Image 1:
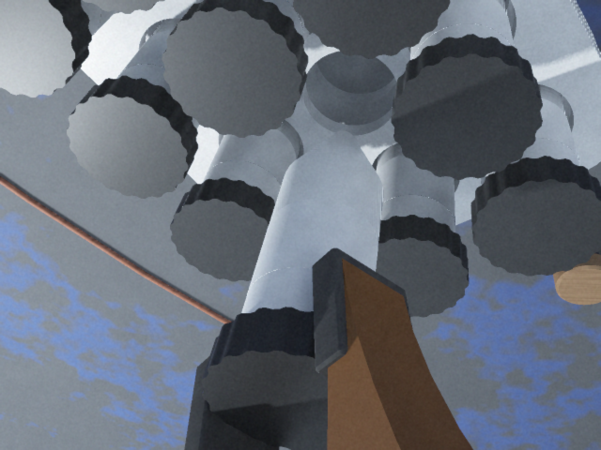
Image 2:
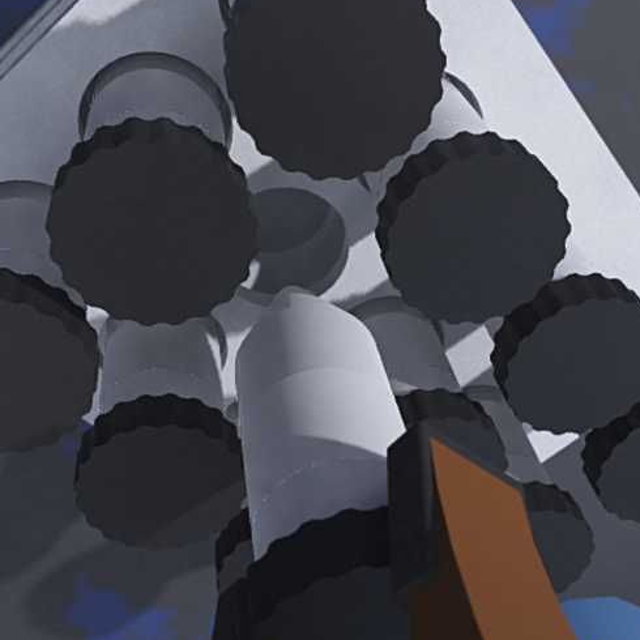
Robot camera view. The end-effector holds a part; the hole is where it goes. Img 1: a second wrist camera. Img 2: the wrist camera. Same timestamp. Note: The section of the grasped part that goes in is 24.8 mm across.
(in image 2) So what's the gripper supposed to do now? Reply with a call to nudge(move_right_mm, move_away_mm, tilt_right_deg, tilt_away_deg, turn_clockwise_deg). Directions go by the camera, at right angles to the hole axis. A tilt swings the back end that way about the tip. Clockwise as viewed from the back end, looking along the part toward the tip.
nudge(0.5, 1.2, 0, 0, 0)
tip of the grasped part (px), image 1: (343,140)
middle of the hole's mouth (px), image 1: (350,95)
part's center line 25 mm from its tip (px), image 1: (331,198)
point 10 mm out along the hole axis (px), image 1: (346,112)
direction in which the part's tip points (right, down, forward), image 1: [0.17, -0.66, 0.74]
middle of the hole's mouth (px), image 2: (283,250)
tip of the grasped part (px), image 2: (291,299)
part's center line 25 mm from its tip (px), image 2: (309,375)
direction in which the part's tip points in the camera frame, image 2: [-0.18, -0.58, 0.79]
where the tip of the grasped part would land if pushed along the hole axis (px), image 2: (279,245)
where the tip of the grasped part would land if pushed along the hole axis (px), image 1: (351,98)
